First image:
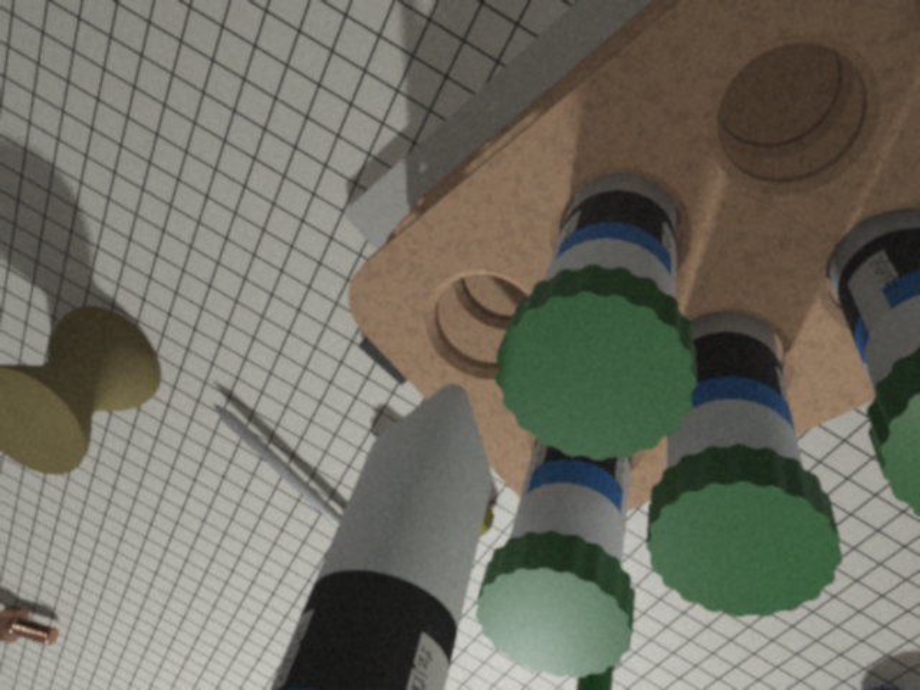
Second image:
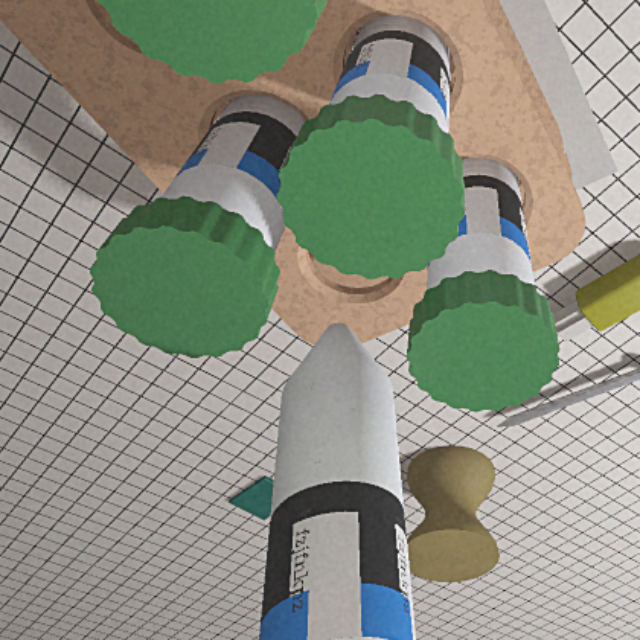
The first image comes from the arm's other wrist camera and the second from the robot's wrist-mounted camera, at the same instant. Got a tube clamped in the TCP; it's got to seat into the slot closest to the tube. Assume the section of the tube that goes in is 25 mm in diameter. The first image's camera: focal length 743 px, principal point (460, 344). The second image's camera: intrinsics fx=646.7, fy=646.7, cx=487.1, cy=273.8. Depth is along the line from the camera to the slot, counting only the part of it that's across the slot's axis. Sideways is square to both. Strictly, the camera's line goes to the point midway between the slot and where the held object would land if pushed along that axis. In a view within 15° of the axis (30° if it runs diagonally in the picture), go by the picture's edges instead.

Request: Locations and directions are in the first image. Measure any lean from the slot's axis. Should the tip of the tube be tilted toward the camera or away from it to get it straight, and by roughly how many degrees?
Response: Away from the camera, 7°
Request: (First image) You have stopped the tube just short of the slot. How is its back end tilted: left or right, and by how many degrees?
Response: Right, 5°
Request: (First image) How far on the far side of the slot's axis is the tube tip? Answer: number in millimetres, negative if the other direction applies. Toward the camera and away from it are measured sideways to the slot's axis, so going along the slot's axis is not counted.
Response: +0.4
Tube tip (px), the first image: (454, 394)
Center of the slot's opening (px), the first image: (484, 327)
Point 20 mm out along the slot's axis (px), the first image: (465, 368)
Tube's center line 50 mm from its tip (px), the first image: (390, 592)
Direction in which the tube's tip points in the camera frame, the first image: [0.21, -0.62, 0.76]
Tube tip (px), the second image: (338, 331)
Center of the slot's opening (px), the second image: (352, 262)
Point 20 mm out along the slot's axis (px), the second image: (342, 305)
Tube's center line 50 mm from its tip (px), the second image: (338, 500)
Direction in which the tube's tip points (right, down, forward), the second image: [-0.18, -0.60, 0.78]
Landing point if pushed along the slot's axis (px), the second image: (353, 262)
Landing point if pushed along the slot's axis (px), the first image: (484, 328)
